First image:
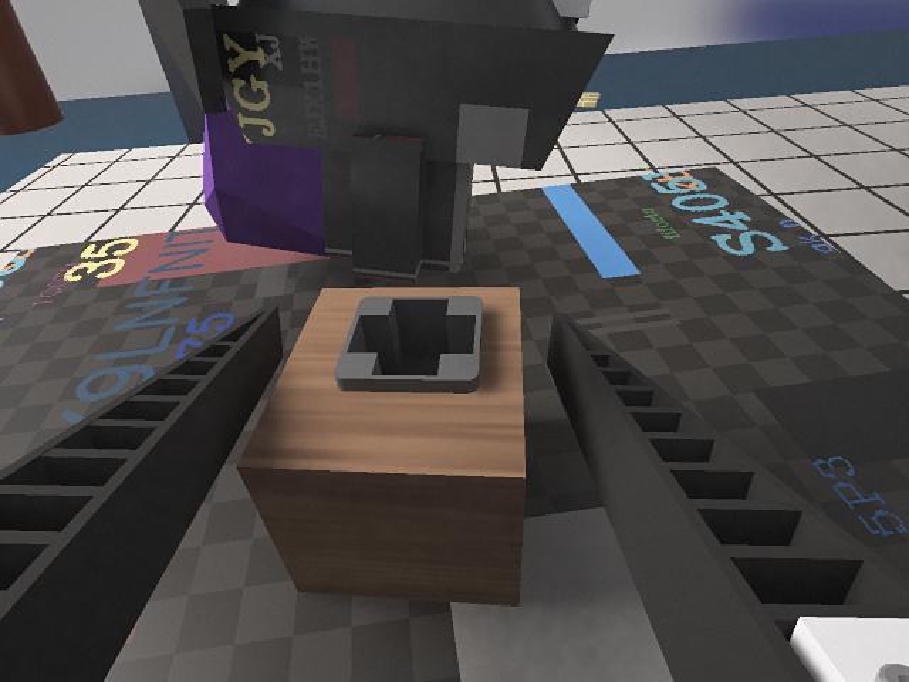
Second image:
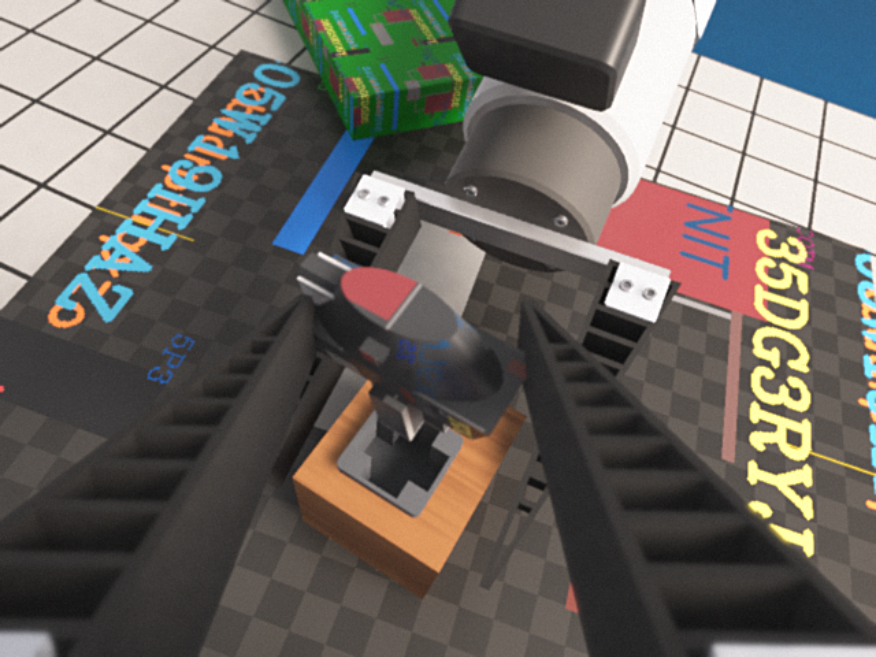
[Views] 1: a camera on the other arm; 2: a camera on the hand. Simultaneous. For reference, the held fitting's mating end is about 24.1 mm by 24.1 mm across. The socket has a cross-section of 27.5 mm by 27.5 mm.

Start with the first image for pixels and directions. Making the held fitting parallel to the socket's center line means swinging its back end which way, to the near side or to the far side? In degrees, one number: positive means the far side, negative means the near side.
-7
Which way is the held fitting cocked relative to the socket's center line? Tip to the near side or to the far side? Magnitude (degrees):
near side, 7 deg
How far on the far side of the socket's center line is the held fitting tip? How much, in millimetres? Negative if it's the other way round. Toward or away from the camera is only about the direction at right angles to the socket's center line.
-7.2
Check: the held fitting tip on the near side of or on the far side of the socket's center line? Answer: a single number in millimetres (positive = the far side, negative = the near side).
-7.2
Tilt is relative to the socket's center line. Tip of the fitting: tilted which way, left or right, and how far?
9° to the left
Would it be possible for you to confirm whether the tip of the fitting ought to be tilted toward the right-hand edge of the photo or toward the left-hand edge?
It ought to be tilted toward the right-hand edge.
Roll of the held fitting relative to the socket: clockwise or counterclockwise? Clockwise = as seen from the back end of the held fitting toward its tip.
clockwise
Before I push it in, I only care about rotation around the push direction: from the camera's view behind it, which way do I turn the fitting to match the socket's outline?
Counterclockwise
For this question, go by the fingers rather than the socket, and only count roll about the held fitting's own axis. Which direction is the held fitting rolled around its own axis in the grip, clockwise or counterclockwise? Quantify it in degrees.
clockwise, 32 deg
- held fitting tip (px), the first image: x=398, y=255
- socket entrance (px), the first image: x=413, y=333
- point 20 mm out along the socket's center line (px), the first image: x=402, y=254
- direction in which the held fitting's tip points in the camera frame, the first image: [-0.06, 0.85, 0.53]
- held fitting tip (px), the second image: x=419, y=399
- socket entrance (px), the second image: x=401, y=451
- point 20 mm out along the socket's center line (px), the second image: x=406, y=425
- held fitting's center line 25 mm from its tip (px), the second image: x=410, y=360
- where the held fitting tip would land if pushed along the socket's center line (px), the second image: x=412, y=432
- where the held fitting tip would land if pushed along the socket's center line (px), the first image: x=411, y=354
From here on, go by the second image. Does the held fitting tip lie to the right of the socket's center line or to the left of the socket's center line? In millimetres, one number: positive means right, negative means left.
2.0
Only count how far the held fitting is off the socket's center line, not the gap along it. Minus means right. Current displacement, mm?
-2.0 mm
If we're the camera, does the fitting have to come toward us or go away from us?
toward us
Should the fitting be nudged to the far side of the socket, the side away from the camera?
No
